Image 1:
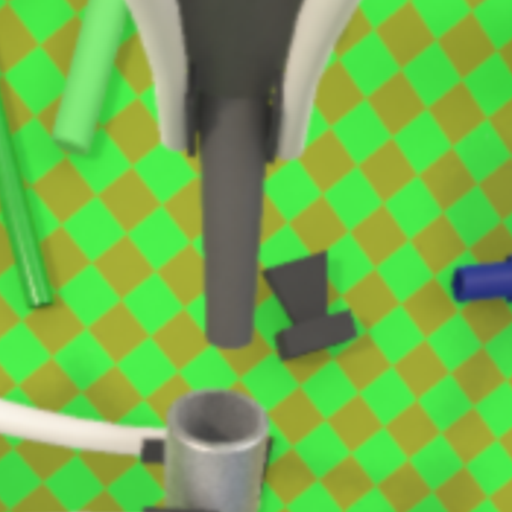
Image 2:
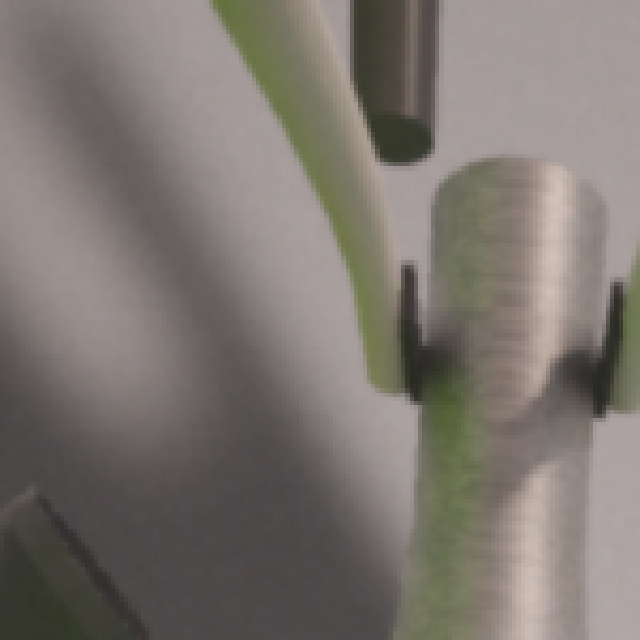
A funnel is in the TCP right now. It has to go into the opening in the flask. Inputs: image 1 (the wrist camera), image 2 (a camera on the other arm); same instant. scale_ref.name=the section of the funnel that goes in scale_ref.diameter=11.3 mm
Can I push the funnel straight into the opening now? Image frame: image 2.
No. Tilt the funnel's back end 3° right and 2° farther from the camera, pivoting on its tip. Move the funnel 14 mm right and 4 mm closer to the camera. Then slide it straight in.
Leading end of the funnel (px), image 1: [229, 337]
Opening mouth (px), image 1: [217, 417]
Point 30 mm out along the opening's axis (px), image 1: [229, 262]
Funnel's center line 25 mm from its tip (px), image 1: [232, 200]
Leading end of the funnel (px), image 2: [394, 140]
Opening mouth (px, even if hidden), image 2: [520, 213]
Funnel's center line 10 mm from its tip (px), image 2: [394, 39]
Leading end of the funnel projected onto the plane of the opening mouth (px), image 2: [389, 217]
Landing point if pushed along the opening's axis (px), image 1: [226, 372]
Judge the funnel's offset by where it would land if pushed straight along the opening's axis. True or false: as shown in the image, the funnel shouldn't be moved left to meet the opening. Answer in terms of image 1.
False
